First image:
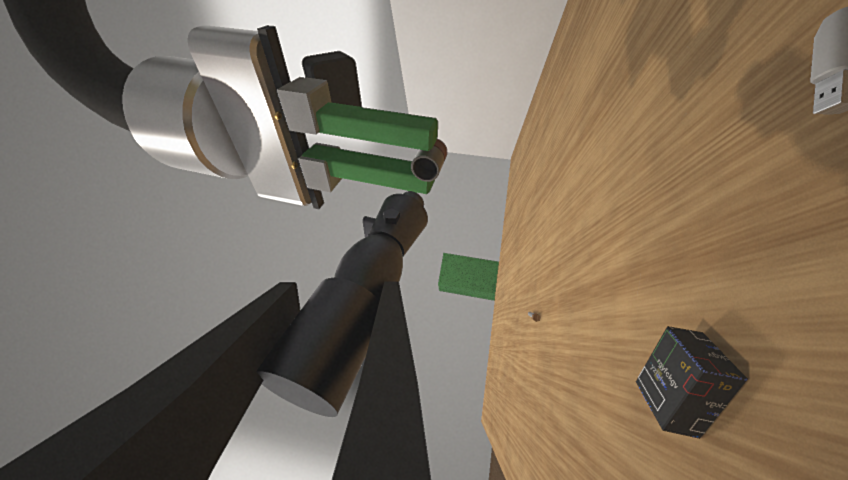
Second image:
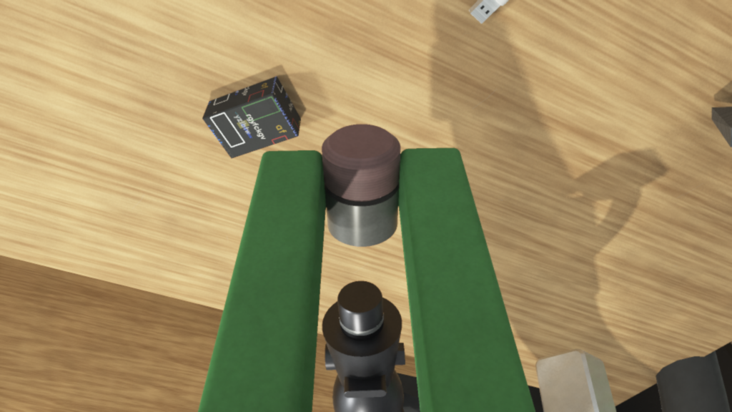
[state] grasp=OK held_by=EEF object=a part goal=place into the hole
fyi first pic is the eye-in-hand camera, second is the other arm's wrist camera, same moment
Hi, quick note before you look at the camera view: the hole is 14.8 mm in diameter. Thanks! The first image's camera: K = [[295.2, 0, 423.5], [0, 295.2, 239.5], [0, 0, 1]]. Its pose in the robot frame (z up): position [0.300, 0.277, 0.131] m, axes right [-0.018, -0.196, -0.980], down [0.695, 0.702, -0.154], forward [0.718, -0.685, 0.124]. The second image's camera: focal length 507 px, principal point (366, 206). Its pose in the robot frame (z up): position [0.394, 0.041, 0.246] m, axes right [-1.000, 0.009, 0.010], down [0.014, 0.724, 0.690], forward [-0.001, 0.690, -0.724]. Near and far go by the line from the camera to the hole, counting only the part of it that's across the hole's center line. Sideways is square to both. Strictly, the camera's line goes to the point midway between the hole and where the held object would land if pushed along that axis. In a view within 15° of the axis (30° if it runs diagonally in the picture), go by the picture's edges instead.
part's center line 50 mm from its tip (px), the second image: (368, 396)
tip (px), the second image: (359, 296)
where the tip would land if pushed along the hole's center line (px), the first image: (427, 171)
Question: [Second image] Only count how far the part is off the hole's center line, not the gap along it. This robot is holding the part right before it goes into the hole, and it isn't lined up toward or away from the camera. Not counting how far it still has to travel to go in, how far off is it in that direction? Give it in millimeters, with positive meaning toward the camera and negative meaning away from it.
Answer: -1.5 mm
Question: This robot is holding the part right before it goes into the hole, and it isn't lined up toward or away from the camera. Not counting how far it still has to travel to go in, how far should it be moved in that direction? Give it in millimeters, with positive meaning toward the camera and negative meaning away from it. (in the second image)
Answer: +1.5 mm
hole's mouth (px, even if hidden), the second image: (362, 223)
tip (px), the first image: (412, 201)
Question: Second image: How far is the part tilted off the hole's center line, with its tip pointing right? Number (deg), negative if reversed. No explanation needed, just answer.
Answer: -2
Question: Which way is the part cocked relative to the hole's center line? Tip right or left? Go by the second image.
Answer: left
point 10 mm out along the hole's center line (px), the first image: (420, 178)
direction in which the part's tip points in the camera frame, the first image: [0.31, -0.65, 0.69]
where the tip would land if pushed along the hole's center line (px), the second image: (357, 219)
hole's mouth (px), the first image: (424, 169)
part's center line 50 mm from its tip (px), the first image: (370, 270)
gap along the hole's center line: 28.9 mm
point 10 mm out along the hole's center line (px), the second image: (363, 252)
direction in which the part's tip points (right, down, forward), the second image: [-0.05, -0.80, -0.60]
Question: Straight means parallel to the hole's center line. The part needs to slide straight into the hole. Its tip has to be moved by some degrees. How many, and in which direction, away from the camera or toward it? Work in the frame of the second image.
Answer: 3 degrees, toward the camera.
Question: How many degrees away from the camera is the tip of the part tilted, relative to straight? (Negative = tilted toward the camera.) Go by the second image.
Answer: 3°
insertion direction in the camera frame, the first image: [0.27, -0.69, 0.67]
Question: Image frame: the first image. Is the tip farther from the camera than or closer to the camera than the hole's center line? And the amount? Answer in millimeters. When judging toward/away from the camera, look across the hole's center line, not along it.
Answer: farther, 0.6 mm
